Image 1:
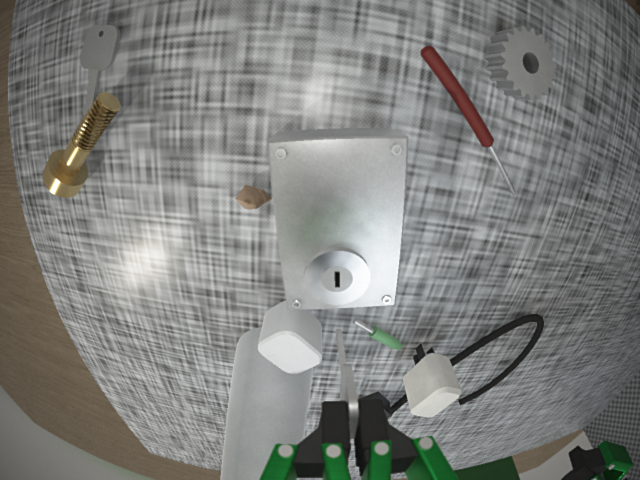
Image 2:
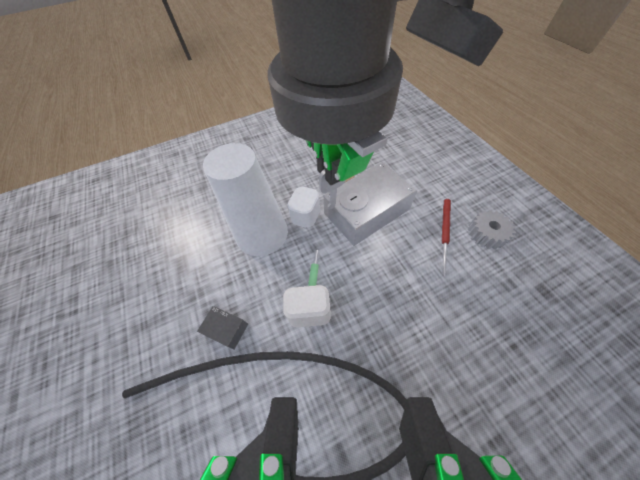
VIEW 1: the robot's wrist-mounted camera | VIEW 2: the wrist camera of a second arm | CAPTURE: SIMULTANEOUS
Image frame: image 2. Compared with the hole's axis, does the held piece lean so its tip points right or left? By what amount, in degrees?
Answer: 3 degrees left
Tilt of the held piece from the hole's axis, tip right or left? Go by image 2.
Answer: left
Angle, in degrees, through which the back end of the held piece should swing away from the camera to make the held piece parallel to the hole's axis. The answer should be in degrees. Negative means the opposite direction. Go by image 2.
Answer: +1
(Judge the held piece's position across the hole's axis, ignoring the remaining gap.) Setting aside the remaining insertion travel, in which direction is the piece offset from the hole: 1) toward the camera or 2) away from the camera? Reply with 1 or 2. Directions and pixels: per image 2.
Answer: 1
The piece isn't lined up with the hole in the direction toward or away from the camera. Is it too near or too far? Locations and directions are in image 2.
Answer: Too near
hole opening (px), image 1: (337, 279)
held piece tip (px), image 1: (338, 331)
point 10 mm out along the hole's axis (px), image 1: (338, 292)
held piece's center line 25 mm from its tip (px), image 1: (343, 368)
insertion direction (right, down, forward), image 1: [0.00, -0.46, 0.89]
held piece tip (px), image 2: (331, 208)
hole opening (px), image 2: (353, 198)
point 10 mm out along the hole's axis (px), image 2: (354, 191)
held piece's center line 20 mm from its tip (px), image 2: (332, 195)
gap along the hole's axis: 4.9 mm
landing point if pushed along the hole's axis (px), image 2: (331, 211)
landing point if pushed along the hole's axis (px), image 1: (337, 324)
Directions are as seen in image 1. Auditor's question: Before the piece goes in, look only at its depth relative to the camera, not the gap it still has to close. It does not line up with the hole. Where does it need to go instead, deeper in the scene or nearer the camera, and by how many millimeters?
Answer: Nearer the camera, 29.4 mm
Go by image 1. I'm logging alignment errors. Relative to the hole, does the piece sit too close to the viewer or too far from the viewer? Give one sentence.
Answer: It sits too far from the viewer.
